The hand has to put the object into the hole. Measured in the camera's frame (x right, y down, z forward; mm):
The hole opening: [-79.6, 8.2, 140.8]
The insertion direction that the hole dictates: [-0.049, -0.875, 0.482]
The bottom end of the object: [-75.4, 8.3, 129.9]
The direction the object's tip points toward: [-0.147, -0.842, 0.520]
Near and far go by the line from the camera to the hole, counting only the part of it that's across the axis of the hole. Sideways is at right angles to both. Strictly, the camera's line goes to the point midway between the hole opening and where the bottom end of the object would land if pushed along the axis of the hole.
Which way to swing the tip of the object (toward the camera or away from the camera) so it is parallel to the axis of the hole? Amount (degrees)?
Toward, 5°
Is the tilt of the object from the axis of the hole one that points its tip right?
No
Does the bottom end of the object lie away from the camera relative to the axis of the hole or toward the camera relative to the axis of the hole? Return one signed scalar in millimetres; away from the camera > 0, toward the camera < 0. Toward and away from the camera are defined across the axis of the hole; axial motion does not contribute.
-10.2
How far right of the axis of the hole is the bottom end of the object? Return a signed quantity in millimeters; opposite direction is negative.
-1.5
